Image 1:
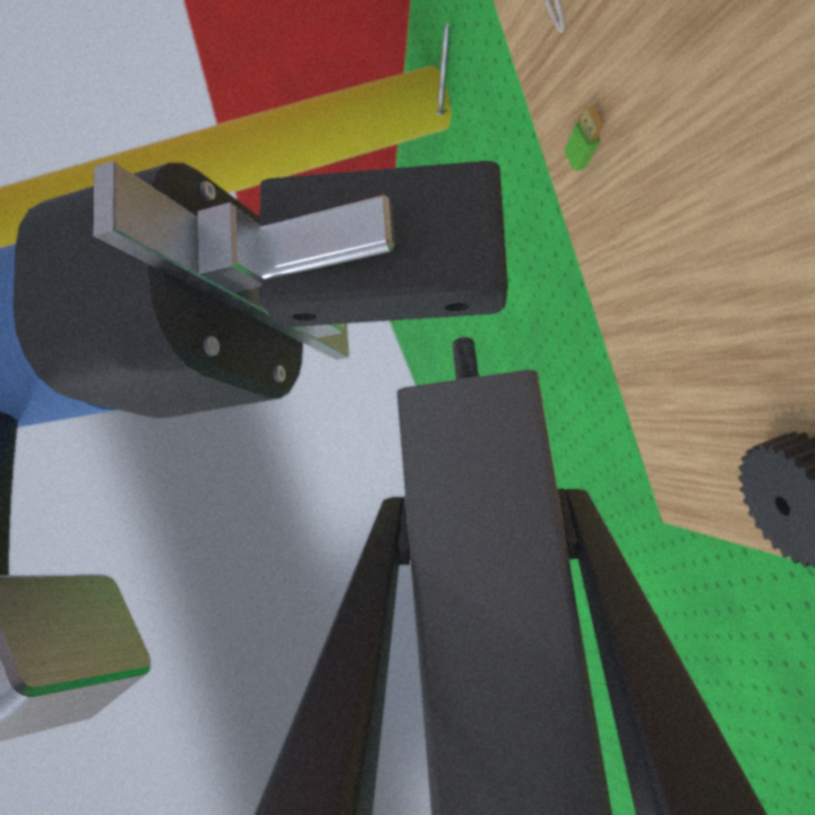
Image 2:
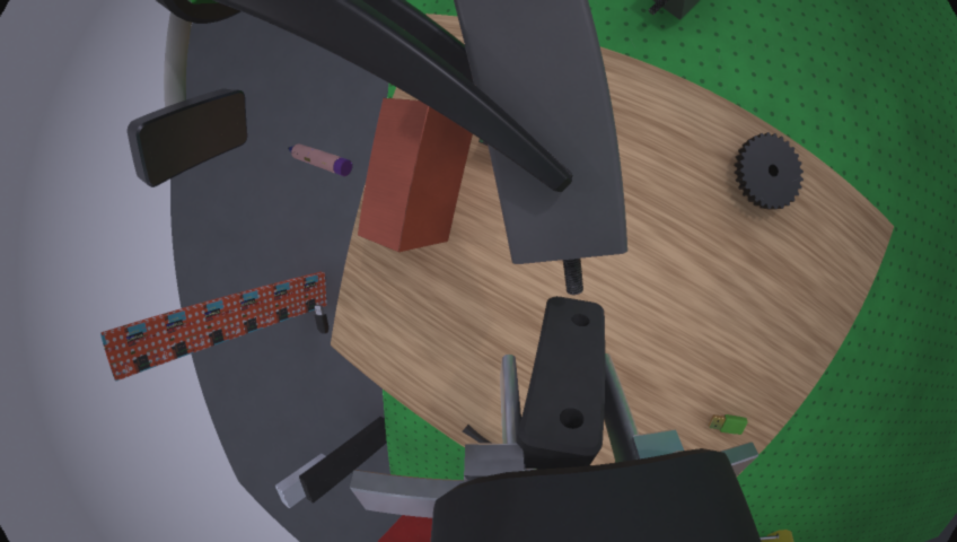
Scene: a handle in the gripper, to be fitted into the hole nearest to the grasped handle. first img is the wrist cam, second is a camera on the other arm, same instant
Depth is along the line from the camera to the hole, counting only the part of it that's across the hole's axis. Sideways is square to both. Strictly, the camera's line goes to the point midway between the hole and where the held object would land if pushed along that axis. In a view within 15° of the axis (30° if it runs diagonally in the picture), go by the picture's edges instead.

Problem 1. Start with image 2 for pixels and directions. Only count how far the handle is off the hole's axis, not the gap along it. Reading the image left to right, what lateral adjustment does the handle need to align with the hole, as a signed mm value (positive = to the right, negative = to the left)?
+4.3 mm
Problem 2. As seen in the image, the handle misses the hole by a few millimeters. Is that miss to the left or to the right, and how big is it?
To the left, 4.3 mm
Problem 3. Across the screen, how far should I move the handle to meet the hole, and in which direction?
4.3 mm to the right
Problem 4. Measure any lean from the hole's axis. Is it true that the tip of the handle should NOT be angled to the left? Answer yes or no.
no
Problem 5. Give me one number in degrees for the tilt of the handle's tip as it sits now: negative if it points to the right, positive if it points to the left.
-16°
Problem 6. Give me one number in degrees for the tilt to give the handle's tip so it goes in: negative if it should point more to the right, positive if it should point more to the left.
+16°
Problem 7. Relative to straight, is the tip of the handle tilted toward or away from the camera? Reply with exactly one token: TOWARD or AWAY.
TOWARD
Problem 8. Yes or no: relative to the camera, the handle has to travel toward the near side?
Yes
